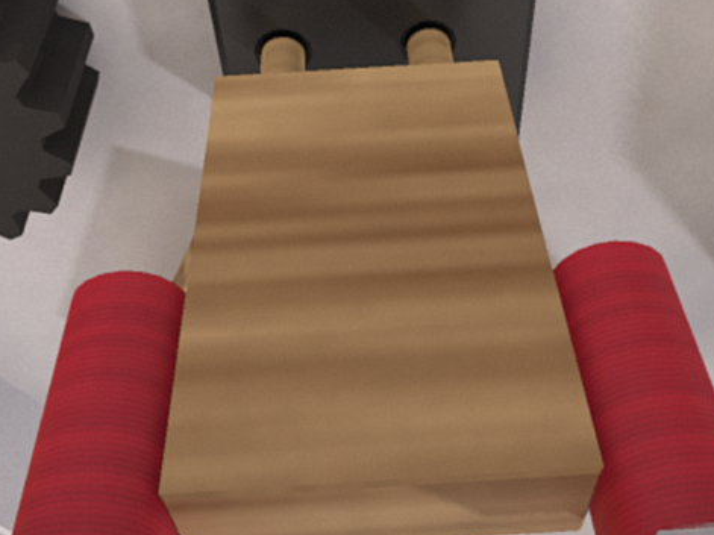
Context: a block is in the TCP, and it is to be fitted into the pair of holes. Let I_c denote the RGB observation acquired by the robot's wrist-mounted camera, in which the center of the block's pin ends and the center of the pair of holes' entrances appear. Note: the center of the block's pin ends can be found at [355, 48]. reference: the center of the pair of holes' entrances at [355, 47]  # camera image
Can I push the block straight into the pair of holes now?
Yes. It's lined up and straight, so push it straight in.

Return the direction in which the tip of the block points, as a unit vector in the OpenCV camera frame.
[-0.05, -0.70, 0.72]

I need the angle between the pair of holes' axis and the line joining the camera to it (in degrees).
36.5

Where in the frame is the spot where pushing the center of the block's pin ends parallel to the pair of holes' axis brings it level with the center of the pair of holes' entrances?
[355, 47]

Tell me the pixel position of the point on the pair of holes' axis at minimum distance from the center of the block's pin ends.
[355, 48]
